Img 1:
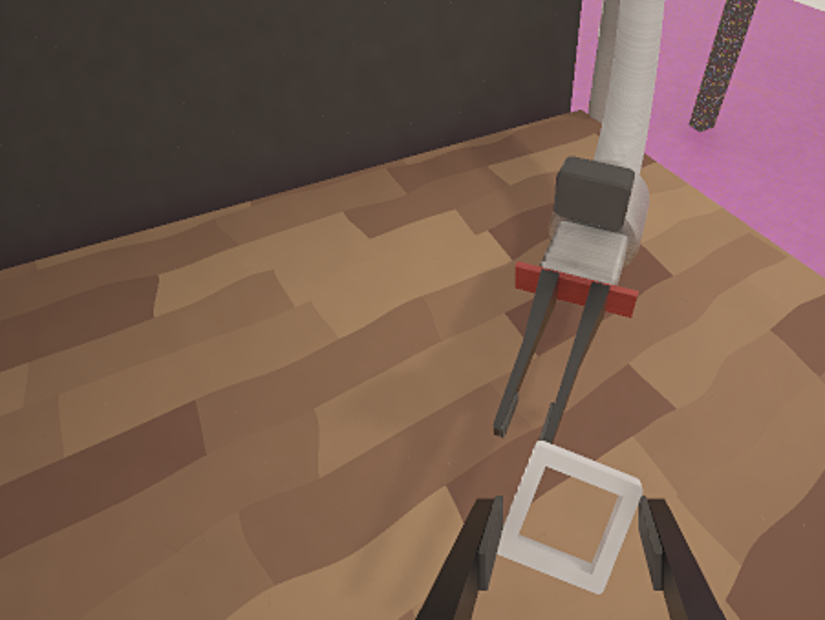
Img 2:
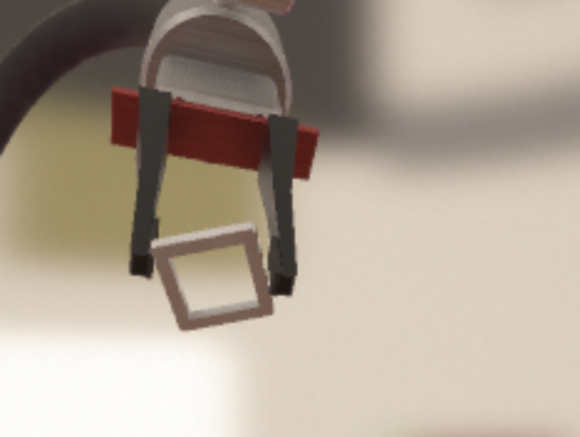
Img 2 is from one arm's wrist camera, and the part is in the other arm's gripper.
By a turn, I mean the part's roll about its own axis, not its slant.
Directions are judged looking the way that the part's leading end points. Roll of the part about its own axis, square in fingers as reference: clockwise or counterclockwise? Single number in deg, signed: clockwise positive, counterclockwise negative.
+21.7

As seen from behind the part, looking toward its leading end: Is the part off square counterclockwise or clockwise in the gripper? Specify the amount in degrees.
clockwise, 21.7°

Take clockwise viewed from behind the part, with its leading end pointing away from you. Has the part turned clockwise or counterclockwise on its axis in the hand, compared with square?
clockwise
